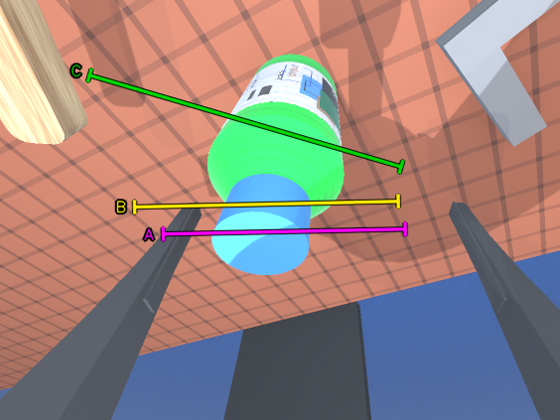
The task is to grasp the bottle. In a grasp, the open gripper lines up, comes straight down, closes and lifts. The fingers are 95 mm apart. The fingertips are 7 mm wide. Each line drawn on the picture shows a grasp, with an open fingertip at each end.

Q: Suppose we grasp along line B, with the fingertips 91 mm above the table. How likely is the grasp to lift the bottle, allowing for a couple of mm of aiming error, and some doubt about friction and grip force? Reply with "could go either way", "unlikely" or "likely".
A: likely
